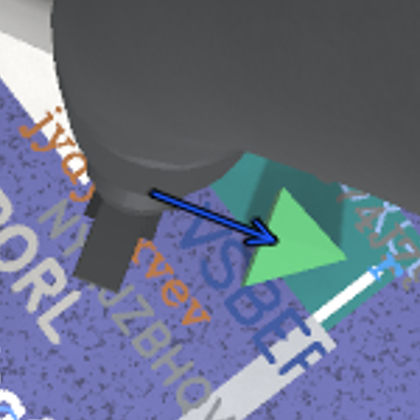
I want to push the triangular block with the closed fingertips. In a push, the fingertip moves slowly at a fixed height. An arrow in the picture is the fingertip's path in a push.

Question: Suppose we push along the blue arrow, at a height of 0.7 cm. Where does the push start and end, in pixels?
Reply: From (153, 193) to (272, 240)

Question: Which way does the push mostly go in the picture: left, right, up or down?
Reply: right

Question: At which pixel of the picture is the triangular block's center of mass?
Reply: (288, 245)

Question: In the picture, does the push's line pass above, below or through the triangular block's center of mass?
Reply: Through it

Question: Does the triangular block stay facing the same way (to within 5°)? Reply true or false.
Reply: true
